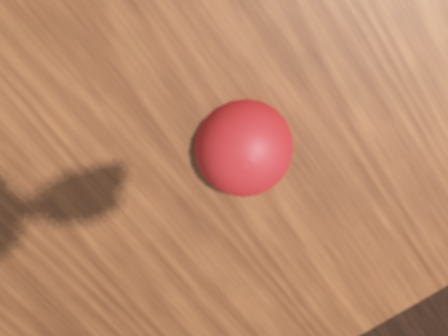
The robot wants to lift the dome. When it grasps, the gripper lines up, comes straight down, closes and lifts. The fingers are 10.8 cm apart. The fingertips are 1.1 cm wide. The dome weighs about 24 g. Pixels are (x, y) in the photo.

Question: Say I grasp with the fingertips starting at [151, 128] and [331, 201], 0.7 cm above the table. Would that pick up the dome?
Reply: Yes.
